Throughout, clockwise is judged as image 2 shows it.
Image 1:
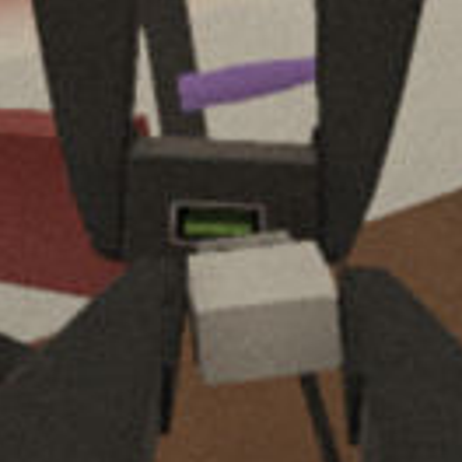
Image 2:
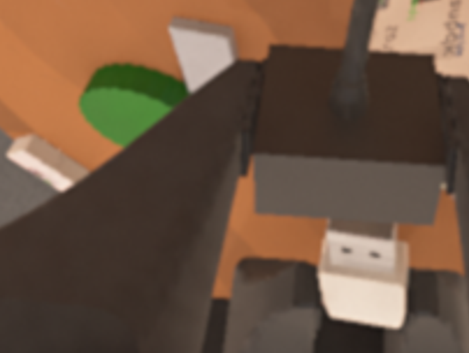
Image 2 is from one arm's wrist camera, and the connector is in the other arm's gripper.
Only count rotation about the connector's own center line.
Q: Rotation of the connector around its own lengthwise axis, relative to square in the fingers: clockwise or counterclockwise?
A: Clockwise
